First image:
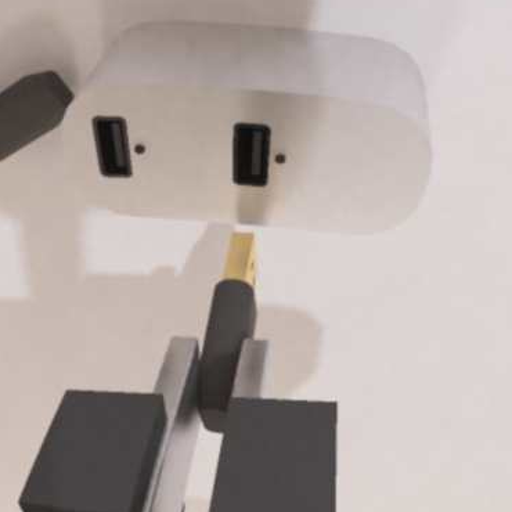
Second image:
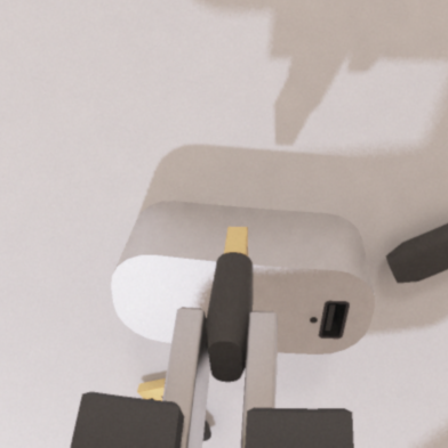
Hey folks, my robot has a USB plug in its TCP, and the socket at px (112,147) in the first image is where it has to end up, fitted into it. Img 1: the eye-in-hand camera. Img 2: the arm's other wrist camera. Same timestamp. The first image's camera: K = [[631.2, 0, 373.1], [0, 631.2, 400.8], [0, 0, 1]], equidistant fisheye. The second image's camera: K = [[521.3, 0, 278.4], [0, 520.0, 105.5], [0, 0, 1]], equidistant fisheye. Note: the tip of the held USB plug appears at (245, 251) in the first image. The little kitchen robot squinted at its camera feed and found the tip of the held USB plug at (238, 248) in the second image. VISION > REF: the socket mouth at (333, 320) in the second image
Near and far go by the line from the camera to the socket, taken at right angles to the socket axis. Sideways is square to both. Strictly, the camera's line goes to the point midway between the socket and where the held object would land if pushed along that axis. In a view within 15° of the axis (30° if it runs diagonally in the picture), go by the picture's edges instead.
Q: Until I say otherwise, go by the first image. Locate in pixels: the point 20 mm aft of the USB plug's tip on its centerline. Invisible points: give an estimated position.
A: (230, 335)
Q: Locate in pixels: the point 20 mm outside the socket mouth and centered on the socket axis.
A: (77, 222)
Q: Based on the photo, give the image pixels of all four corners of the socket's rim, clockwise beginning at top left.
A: (95, 119), (121, 120), (128, 174), (104, 173)
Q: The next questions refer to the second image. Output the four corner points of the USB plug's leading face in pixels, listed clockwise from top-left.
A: (227, 225), (247, 226), (248, 270), (229, 270)
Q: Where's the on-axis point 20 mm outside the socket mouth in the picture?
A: (339, 379)
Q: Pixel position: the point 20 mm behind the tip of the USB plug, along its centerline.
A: (232, 301)
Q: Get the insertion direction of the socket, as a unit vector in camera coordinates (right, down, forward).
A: [0.01, -0.36, 0.93]
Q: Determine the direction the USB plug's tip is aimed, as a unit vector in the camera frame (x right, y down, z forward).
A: [-0.01, -0.28, 0.96]
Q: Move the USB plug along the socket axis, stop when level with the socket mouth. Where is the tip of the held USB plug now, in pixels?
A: (238, 244)
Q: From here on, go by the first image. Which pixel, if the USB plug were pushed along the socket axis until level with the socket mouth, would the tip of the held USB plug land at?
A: (246, 245)
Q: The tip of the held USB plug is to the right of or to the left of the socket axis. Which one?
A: right
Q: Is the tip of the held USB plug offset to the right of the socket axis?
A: yes
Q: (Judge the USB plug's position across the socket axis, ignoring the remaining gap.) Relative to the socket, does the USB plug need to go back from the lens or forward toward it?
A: Forward toward the lens, 15 mm.
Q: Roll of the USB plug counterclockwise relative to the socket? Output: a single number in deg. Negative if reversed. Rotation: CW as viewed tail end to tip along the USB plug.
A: +4
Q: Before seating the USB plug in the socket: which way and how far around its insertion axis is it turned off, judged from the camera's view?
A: counterclockwise 4°
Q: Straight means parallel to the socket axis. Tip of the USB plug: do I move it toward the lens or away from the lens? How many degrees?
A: Away from the lens, 5°
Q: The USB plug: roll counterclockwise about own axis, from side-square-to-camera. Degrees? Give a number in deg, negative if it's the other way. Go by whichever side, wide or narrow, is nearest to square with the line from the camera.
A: +11
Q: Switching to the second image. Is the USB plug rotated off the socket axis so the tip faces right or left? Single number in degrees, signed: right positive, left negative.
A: -1
